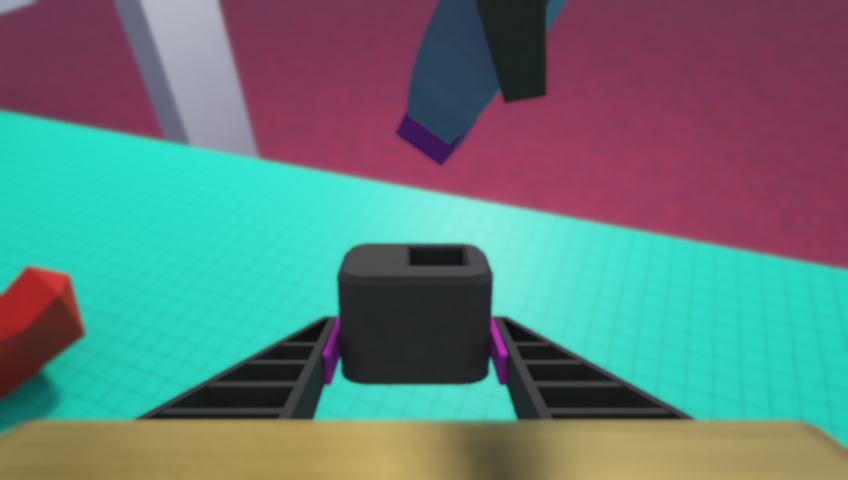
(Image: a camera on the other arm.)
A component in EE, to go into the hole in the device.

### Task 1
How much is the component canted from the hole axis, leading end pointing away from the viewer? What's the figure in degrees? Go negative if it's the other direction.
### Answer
+34

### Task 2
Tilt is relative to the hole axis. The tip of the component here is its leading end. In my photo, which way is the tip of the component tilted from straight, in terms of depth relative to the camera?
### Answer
Away from the camera

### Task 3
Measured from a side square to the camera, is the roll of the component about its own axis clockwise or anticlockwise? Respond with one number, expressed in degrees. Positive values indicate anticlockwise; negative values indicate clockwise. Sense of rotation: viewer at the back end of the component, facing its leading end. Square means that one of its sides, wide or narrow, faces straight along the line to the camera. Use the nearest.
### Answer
-9

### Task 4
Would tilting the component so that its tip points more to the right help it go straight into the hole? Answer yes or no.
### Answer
yes

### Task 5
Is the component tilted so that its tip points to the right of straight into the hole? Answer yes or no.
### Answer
no

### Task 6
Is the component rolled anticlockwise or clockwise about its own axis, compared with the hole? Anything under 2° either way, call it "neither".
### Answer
clockwise

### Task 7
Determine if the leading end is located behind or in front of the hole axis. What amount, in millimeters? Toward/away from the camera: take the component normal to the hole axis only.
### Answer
in front, 4.7 mm

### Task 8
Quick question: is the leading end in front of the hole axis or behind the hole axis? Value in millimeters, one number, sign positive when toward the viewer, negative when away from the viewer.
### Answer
+4.7

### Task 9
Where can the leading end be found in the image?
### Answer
(429, 138)

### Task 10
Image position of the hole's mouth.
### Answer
(437, 255)

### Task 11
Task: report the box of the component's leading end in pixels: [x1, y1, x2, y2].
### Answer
[396, 112, 461, 165]

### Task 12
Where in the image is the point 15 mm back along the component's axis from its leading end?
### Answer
(464, 77)

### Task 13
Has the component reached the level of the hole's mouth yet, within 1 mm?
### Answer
no

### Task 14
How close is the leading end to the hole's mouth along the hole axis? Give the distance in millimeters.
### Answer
25.6 mm

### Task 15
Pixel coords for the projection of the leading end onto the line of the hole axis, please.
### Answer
(438, 135)

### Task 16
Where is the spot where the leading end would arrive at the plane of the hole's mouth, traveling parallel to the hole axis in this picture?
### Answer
(429, 263)

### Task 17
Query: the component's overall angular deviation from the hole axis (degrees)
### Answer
40°
